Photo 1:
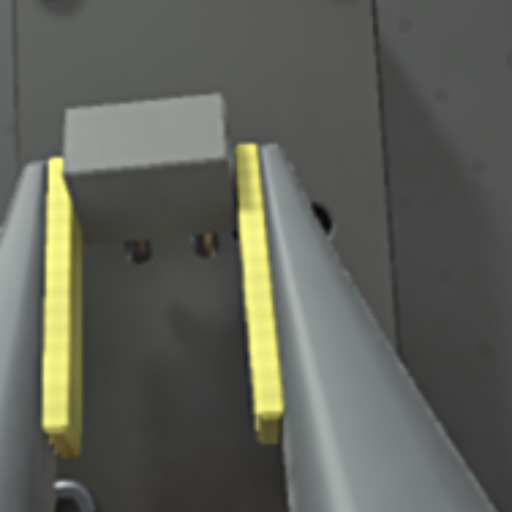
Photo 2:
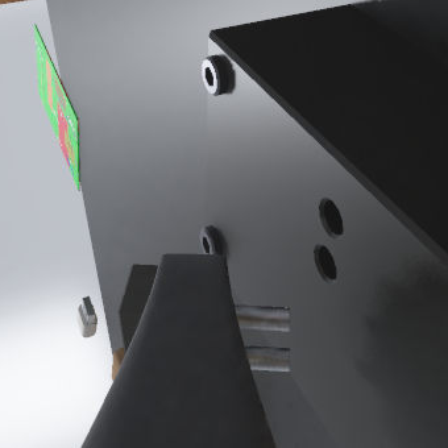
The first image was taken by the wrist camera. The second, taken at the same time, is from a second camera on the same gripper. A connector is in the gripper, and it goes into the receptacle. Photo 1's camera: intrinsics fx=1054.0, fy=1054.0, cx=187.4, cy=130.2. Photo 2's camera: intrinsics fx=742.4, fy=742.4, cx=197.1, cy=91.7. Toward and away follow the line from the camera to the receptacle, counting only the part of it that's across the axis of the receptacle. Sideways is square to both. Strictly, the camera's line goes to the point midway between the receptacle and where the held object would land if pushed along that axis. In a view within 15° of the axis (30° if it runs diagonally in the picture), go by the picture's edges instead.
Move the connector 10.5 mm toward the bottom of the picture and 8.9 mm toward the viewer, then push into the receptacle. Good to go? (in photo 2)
Not yet. That move goes the wrong way. Tilt the connector's tail end 21° toward the bottom of the picture and 25° toward the viewer, pivoting on its tip. Move the connector 10.5 mm toward the top of the picture and 8.9 mm toward the viewer. Then slide it straight in.
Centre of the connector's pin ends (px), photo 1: (172, 249)
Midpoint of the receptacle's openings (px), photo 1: (281, 225)
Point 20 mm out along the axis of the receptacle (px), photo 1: (293, 217)
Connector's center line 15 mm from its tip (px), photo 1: (154, 175)
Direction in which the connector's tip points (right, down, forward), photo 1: [0.12, 0.63, 0.77]
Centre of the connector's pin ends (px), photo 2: (289, 340)
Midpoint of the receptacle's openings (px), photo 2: (327, 241)
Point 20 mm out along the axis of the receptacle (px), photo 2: (191, 285)
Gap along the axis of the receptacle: 6.3 mm
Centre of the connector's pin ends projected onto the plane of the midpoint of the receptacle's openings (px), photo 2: (328, 325)
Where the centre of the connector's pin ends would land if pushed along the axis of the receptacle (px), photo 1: (174, 250)
